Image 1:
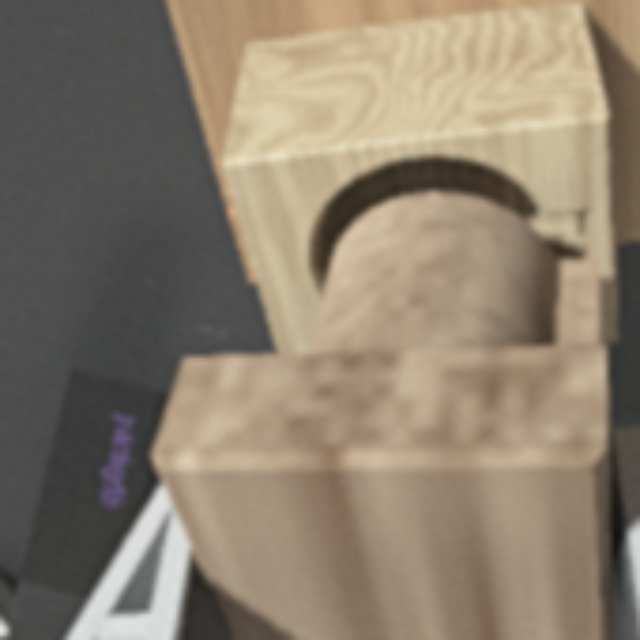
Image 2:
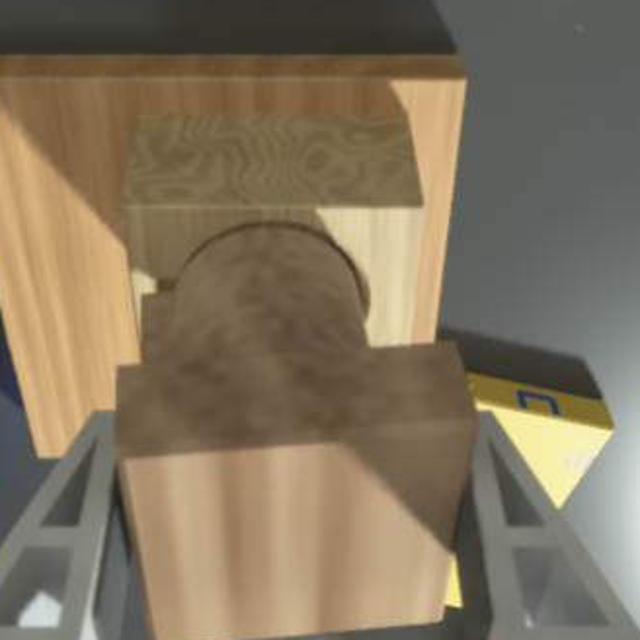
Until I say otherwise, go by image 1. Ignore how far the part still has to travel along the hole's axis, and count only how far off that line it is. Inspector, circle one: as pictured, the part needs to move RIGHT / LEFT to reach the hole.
Left
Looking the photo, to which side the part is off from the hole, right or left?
Right
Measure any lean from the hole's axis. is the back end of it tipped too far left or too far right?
left
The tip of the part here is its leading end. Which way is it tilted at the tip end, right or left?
right
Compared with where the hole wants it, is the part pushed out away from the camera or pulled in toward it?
Pushed out
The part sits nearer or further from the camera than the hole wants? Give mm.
Further, 2.0 mm.
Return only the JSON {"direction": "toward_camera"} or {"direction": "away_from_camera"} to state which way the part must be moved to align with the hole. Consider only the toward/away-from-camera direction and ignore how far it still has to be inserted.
{"direction": "toward_camera"}
